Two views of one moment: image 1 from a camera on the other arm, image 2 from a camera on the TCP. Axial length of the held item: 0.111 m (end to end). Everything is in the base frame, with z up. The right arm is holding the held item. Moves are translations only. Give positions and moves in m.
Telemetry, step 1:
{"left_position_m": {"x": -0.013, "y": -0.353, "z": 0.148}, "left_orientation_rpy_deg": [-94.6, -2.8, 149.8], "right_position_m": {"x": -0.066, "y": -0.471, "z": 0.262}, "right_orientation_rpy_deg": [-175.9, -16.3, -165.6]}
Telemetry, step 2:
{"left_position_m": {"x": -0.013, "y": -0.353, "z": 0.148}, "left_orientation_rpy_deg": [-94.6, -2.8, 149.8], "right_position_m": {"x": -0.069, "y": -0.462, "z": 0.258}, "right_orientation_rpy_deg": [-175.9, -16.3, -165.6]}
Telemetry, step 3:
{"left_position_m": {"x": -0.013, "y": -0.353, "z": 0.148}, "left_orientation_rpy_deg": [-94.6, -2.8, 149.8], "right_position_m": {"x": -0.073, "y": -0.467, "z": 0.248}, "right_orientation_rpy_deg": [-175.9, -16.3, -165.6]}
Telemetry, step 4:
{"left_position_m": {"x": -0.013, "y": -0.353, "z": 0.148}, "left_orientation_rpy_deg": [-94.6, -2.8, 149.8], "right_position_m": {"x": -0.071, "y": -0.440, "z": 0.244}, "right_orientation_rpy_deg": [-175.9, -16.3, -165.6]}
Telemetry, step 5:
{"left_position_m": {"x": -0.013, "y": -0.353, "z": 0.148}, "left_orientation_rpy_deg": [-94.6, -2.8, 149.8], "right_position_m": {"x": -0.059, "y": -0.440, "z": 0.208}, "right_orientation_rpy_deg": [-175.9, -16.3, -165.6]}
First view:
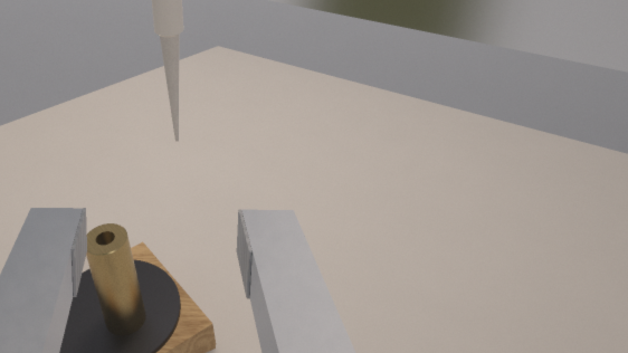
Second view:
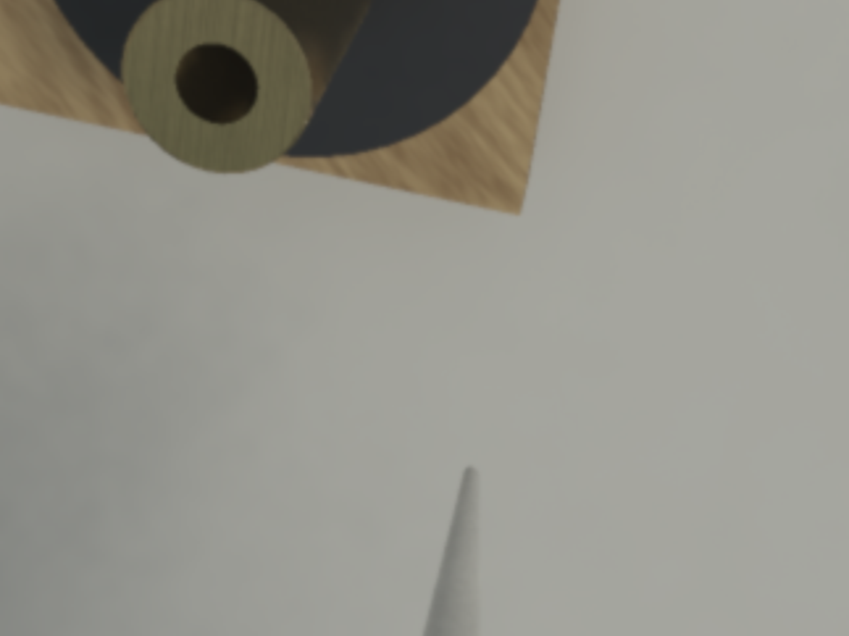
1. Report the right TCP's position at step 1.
{"x": -0.066, "y": -0.471, "z": 0.262}

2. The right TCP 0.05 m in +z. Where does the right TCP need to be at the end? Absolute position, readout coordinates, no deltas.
{"x": -0.059, "y": -0.440, "z": 0.258}
